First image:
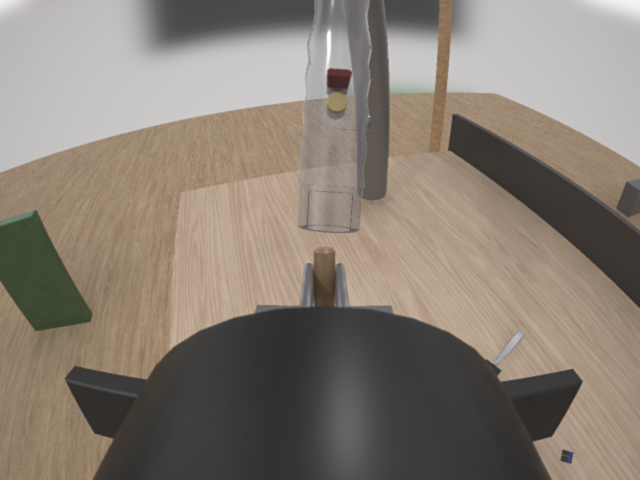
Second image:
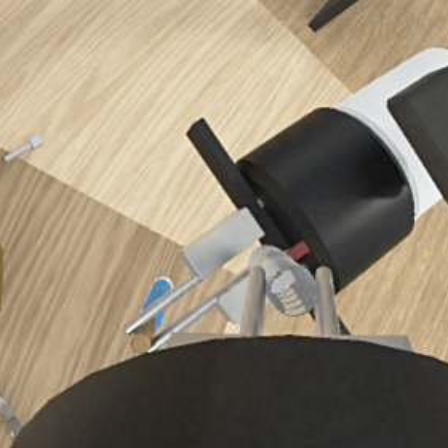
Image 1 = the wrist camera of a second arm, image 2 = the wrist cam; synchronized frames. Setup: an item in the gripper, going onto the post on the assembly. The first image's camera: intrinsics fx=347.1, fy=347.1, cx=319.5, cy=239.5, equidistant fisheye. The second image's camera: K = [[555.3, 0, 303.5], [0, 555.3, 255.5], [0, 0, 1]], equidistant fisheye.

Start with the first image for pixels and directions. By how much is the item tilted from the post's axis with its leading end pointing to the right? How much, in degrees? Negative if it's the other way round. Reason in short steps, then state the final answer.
Leading end at (328, 228)
30 mm back along its center line: (337, 78)
If it were straight, that would be at (328, 78)
The difference has a component of 8.6 px to the right
At about 5.06 px/mm, that's 8.6 / 5.06 = 1.7 mm
Its rear end leans asin(1.7 / 30) = 3° that way, so its leading end points to the left
So: -3
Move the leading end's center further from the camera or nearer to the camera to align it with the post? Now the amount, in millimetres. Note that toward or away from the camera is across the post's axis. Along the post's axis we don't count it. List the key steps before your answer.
The first image: leading end at (328, 228), post at (324, 248)
The second image: leading end at (265, 261), post at (140, 344)
Let g be the gap along the axis, d the offset away from the first image's camera, and s the offset to the right in the first image
s ≈ 1.0 mm
In the first image it looks 3.8 mm out along the axis: 0.98 g + 0.17 d = 3.8
In the second image it looks -44.7 mm out along the axis: 0.31 g + 0.81 d - 0.51 s = -44.7
Solving: g = 14.3 mm, d = -60.0 mm
So: 60.0 mm further
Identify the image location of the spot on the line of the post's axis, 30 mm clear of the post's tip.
(324, 167)
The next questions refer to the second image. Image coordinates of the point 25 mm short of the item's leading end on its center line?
(271, 268)
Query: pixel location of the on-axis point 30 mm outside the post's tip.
(130, 368)
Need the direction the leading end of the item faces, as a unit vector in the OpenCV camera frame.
[-0.15, -0.08, 0.99]
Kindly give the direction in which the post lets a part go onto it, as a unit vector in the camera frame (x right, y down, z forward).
[-0.18, -0.13, 0.98]
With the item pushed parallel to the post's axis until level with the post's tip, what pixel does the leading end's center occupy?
(261, 256)
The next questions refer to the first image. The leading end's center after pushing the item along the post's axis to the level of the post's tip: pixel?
(328, 299)
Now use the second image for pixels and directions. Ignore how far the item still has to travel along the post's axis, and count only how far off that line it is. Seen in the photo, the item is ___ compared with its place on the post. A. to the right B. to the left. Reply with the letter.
A
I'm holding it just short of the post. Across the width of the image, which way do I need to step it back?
To the left.
